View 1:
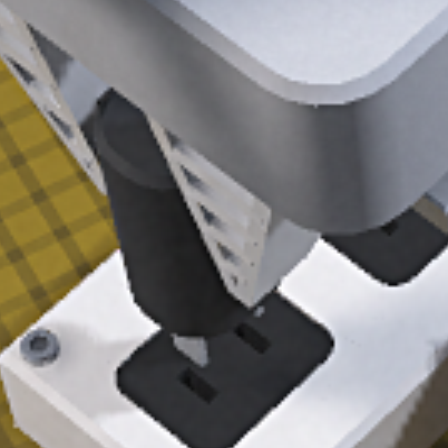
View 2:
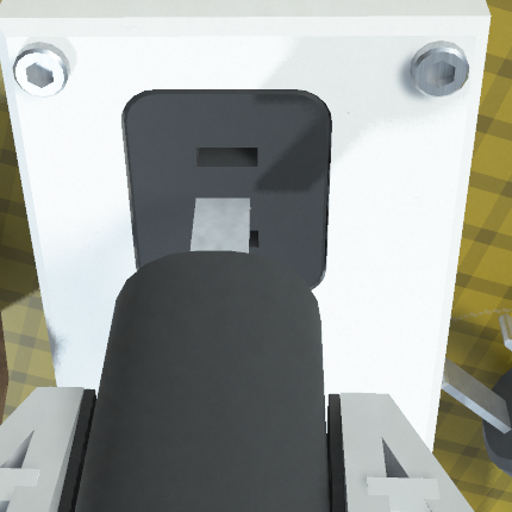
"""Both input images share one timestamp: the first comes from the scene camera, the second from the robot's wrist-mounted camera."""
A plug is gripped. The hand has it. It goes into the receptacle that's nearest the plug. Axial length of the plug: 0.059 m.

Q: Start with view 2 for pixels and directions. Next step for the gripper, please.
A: It's lined up and straight, so push it straight in.
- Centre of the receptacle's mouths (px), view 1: (224, 360)
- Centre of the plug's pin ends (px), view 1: (219, 330)
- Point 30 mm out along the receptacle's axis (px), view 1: (205, 260)
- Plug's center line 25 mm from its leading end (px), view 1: (202, 244)
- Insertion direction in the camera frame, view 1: [0.02, 0.51, 0.86]
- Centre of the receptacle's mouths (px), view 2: (228, 199)
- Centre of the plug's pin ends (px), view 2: (224, 244)
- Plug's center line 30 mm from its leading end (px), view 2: (211, 432)
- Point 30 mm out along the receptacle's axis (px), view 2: (214, 364)
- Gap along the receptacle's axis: 9.3 mm
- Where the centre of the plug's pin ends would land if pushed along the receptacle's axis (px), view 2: (228, 199)
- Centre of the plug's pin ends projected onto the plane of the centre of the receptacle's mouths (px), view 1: (224, 360)

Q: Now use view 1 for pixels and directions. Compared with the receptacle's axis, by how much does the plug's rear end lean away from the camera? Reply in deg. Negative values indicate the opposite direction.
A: 0
